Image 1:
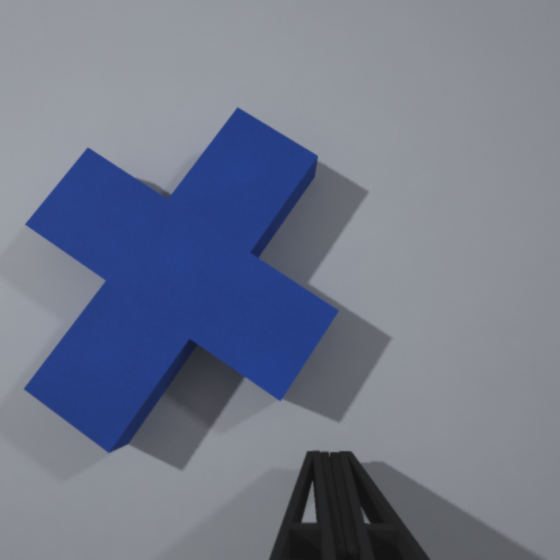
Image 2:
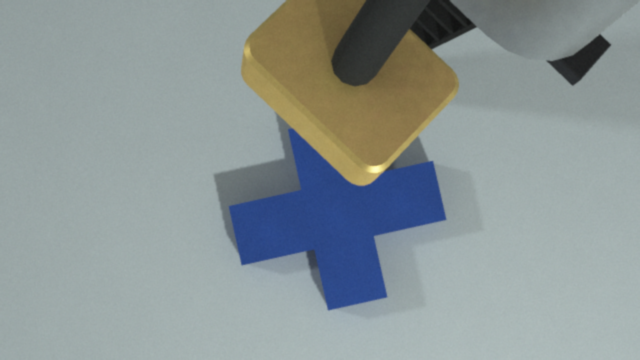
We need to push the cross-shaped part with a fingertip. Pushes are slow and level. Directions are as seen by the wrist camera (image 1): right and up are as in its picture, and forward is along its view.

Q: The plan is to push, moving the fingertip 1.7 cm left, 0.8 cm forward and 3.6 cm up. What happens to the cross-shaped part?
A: It slides, and turns counterclockwise by about 10° (seen from above).
